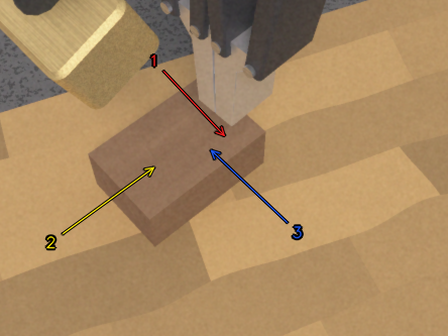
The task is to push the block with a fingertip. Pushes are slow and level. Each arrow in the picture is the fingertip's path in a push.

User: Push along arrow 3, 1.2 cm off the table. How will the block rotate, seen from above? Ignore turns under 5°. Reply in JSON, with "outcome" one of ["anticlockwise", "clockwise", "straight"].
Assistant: {"outcome": "anticlockwise"}
